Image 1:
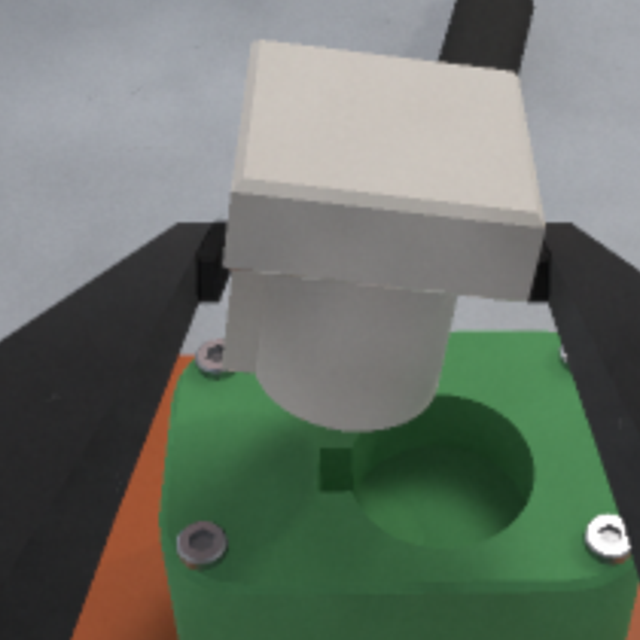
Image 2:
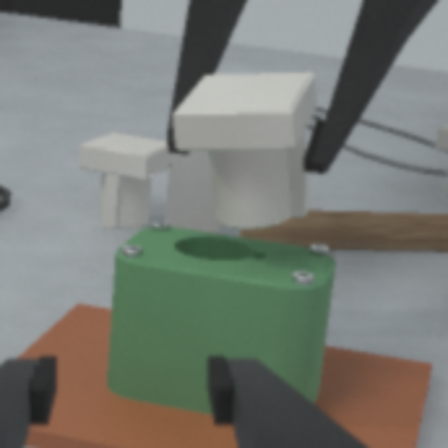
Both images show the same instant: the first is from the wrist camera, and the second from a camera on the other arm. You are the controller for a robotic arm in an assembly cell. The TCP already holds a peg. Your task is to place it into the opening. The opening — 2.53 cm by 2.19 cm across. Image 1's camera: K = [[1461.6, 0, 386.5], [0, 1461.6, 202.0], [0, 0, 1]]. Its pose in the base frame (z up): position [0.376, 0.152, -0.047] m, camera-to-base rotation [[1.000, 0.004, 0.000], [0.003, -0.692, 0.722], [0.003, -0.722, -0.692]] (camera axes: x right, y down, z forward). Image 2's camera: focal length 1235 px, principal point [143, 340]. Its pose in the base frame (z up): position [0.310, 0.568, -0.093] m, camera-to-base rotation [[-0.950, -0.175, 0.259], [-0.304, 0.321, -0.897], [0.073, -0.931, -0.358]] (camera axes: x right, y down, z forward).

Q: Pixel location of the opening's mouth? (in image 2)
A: [214, 248]
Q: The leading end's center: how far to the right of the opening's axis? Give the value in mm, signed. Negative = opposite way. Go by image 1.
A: -11
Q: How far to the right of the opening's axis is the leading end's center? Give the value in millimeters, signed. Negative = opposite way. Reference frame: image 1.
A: -11
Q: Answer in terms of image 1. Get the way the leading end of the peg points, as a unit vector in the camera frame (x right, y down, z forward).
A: [-0.15, 0.82, 0.55]
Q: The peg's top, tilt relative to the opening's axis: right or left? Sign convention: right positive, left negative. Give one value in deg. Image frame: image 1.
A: 8
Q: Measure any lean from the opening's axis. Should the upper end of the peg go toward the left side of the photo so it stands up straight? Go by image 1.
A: Yes
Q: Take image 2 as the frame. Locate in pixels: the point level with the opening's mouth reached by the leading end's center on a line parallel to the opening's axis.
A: [250, 259]
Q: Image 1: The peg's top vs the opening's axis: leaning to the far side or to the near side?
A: far side
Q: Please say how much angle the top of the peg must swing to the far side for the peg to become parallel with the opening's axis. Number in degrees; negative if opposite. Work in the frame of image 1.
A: -10
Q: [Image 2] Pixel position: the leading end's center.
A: [255, 213]
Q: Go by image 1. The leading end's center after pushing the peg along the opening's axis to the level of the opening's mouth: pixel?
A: [347, 438]
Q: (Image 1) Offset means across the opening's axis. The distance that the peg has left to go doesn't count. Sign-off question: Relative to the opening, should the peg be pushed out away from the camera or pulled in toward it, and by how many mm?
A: In toward the camera, 4 mm
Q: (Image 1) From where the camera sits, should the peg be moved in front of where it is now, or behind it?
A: in front
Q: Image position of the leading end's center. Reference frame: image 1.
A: [345, 370]
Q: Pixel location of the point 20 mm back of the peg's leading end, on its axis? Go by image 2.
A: [249, 140]
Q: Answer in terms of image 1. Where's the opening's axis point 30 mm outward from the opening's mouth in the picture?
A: [449, 294]
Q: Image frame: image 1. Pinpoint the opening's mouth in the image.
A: [441, 468]
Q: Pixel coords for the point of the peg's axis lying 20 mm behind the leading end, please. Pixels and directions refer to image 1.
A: [370, 226]
